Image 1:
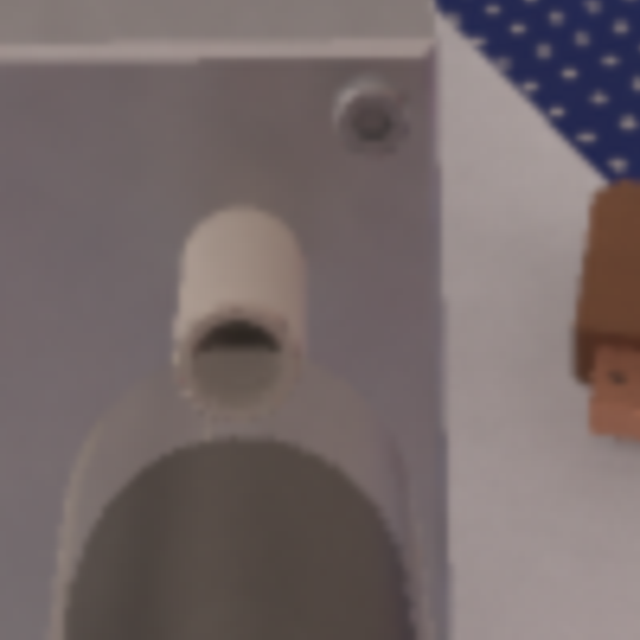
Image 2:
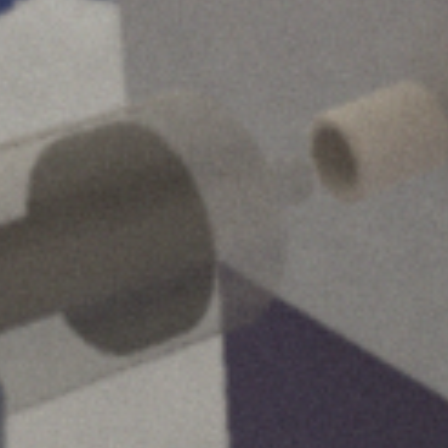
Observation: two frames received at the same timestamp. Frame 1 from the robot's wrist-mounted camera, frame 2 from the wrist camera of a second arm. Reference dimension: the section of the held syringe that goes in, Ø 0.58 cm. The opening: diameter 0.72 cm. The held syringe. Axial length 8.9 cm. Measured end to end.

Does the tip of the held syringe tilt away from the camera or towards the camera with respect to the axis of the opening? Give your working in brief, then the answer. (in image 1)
Tip at (239, 414)
10 mm back along its center line: (240, 505)
If it were straight, that would be at (234, 518)
The difference has a component of 12.6 px towards the camera
At about 13.7 px/mm, that's 12.6 / 13.7 = 0.9 mm
Its back end leans asin(0.9 / 10) = 5° that way, so its tip points away from the camera
Answer: Away
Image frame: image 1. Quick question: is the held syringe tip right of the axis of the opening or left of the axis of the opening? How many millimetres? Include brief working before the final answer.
Tip at (239, 414), opening at (238, 365)
Gap along the axis ≈ 5.1 mm
Pushed straight in, it lands at (242, 366)
Its miss has a component of 4.1 px right
Scale that way ≈ 13.09 px/mm
Offset = 4.1 / 13.09 = 0.3 mm
Answer: Right, 0.3 mm
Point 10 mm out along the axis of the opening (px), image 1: (233, 462)
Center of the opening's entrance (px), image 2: (334, 160)
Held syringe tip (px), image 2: (298, 177)
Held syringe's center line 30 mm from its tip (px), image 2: (54, 260)
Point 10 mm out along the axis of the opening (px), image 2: (258, 191)
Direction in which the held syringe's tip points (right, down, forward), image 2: [0.66, -0.23, 0.72]
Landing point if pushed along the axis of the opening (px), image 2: (336, 161)
